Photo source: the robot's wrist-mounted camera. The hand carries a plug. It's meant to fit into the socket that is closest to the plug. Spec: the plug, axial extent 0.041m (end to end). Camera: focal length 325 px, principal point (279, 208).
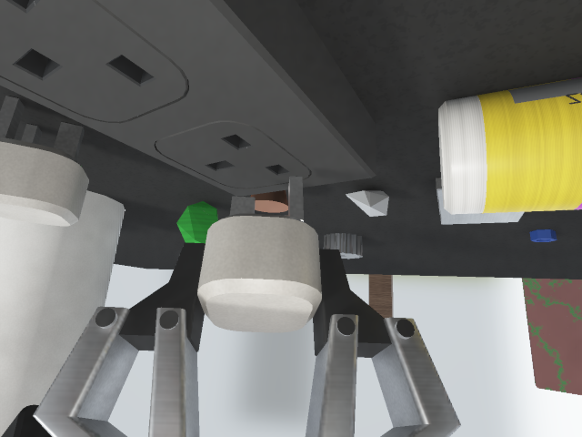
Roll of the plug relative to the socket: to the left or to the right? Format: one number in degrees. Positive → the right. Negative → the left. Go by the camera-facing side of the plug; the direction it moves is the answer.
36

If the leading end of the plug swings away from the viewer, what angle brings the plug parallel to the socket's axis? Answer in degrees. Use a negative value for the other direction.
-20

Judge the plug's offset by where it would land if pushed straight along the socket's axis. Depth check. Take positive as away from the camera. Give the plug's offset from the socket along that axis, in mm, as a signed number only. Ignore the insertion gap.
+7.9

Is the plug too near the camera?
No

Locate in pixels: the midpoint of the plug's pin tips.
(265, 200)

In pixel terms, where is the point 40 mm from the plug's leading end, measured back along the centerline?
(259, 313)

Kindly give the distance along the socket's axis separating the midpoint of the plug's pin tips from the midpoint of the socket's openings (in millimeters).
9.6 mm

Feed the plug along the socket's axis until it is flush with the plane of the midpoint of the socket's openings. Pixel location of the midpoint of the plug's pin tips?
(267, 175)
